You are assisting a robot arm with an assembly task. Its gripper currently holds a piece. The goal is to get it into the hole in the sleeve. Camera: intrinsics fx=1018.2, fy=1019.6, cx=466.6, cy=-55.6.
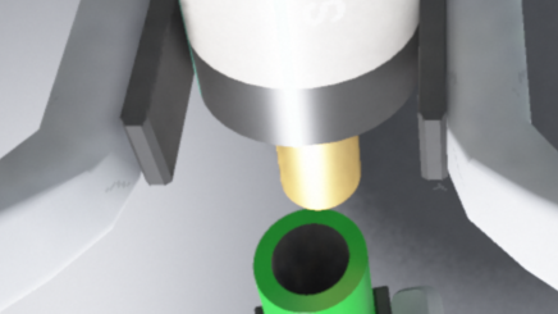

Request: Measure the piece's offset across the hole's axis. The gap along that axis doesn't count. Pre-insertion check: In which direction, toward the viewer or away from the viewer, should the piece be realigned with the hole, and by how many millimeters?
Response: Toward the viewer, 2.6 mm

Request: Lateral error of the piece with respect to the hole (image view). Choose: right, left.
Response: Right

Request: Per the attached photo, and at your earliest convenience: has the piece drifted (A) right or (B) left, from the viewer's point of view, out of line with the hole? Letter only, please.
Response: A

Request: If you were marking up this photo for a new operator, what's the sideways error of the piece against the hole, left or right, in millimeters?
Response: Right, 2.5 mm

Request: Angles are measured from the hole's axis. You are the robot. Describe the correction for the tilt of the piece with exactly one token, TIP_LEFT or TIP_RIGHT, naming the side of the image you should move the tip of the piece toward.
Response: TIP_RIGHT

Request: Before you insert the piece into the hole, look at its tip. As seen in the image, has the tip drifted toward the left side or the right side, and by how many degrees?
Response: The left side, 2 degrees

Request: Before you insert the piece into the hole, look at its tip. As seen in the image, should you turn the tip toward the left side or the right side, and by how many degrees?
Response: The right side, 2 degrees
